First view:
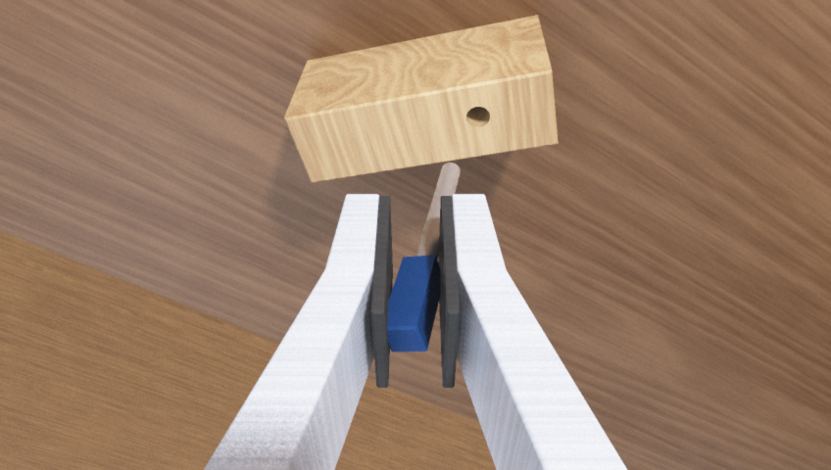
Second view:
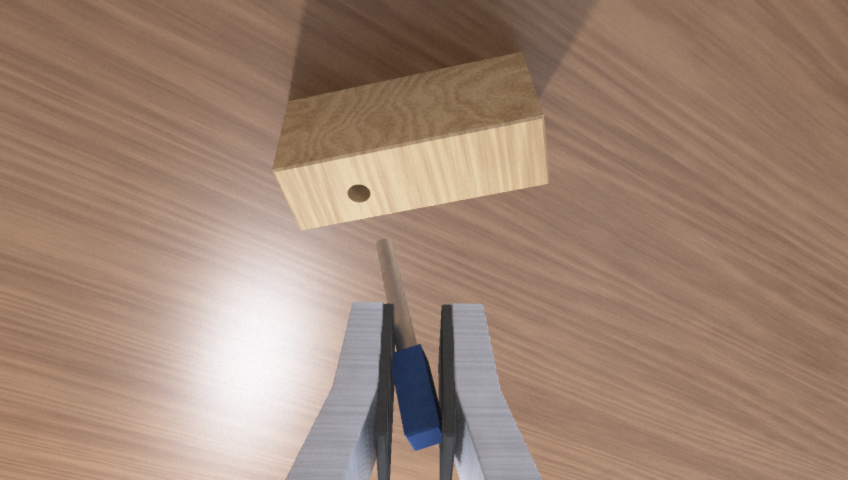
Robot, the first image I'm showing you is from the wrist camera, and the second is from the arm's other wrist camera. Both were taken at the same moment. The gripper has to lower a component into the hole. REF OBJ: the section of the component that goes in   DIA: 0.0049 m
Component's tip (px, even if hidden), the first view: (451, 169)
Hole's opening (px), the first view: (478, 117)
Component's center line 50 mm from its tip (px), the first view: (411, 312)
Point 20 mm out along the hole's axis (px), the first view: (480, 157)
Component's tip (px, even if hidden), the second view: (384, 243)
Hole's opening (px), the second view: (359, 193)
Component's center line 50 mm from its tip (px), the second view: (420, 407)
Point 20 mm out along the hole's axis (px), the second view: (356, 239)
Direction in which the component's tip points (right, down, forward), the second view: [-0.20, -0.67, 0.71]
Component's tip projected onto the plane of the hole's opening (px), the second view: (384, 188)
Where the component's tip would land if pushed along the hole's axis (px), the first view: (451, 121)
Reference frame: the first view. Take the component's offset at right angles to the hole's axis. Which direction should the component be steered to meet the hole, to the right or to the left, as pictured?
It should be steered to the right.
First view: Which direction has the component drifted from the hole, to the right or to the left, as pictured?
It has drifted to the left.
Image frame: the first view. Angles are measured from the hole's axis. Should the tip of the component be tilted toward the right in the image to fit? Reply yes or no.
no
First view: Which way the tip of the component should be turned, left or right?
It should be turned to the left.
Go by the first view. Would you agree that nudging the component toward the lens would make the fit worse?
No
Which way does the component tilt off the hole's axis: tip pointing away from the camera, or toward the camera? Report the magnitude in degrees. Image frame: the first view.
Away, 1°
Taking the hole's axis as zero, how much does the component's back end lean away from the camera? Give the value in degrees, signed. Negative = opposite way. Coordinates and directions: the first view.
-1
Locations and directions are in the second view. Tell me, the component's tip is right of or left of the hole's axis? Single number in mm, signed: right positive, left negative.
+7.3
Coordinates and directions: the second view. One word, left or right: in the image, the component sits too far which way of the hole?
right
